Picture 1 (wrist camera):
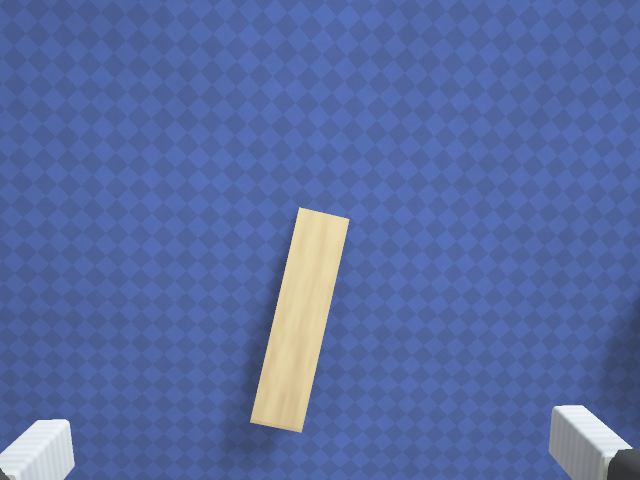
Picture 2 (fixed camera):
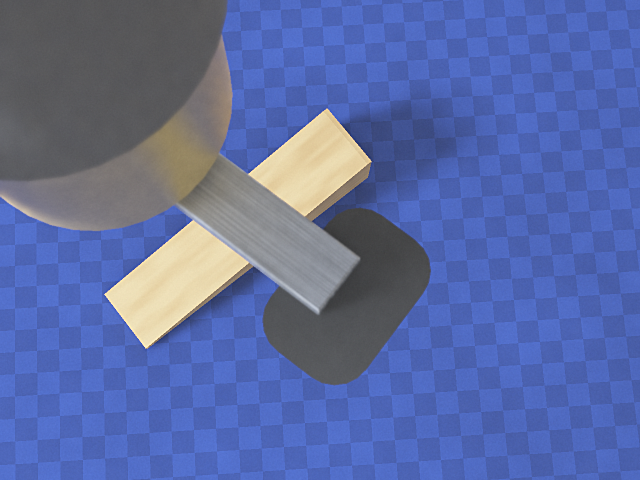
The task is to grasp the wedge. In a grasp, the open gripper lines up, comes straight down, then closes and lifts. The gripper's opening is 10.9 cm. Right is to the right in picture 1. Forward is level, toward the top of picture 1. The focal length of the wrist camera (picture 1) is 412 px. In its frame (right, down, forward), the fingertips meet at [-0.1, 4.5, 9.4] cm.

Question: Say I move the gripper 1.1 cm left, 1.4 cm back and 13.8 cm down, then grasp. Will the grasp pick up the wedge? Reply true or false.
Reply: true

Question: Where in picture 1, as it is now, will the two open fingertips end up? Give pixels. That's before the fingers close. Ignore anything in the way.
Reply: [194, 307] and [387, 303]
